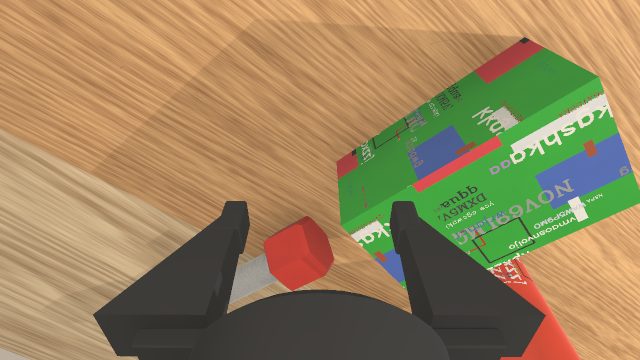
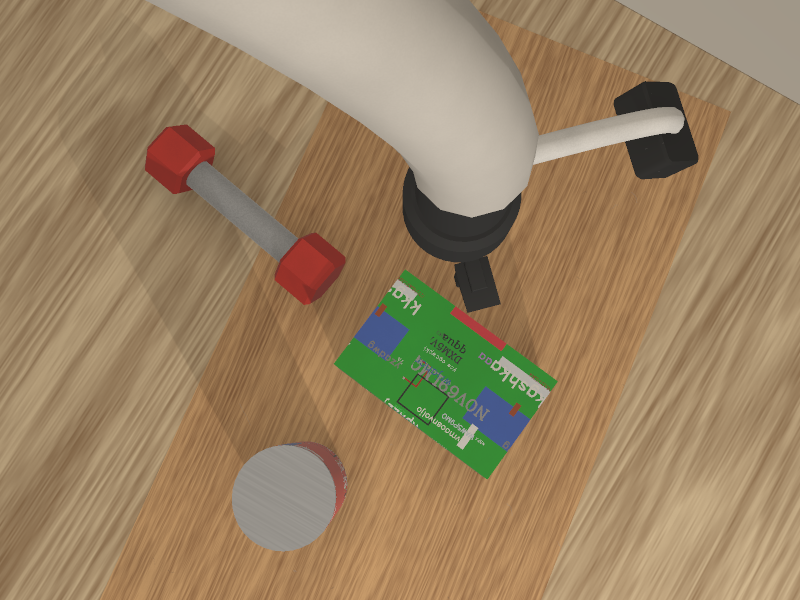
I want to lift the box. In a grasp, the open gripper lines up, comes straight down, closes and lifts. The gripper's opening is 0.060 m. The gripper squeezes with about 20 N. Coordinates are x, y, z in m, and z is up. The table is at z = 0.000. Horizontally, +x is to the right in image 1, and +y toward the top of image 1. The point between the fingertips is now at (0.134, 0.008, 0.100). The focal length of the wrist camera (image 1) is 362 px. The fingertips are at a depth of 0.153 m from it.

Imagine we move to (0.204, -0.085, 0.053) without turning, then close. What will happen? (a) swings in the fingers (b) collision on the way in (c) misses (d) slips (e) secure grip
d

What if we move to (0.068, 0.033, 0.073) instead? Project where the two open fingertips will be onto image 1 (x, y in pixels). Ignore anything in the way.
(102, 131) and (237, 131)

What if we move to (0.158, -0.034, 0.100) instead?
(307, 279) and (429, 280)

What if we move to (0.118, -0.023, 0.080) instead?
(230, 235) and (346, 235)
